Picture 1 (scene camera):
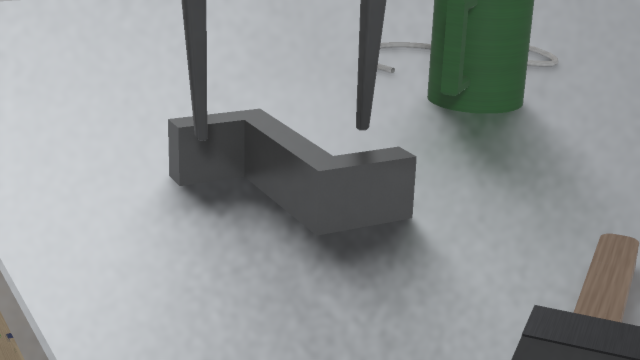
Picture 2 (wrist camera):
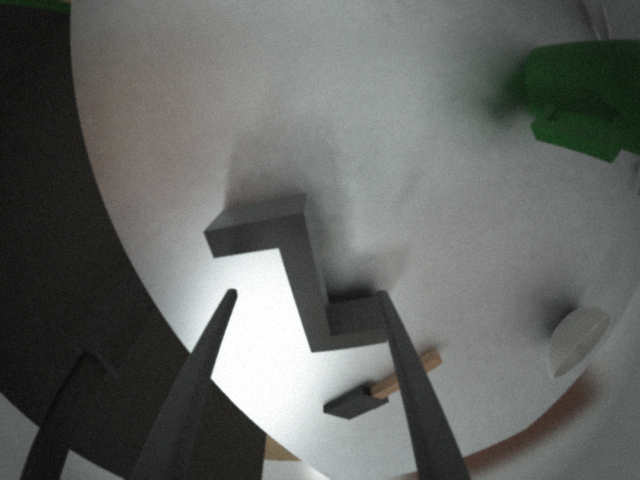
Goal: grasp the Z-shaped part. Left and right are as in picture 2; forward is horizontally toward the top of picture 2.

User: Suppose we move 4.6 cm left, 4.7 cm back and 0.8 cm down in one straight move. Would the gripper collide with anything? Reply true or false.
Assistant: true

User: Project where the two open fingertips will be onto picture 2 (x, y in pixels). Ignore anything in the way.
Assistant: (198, 328) and (303, 336)

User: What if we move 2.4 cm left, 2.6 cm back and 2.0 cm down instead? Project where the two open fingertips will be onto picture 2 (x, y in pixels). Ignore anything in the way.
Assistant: (221, 301) and (334, 305)

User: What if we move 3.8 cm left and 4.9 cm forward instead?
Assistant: (163, 220) and (311, 218)

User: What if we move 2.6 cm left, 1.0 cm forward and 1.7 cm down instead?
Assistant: (206, 263) and (332, 265)
